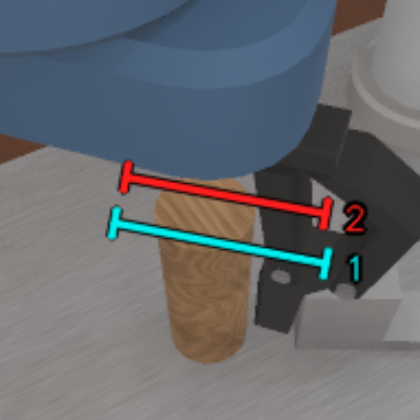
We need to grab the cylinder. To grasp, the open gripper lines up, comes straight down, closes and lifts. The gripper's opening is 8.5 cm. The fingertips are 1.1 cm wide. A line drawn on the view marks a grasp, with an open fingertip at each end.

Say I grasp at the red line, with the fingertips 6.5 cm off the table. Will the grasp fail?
Yes
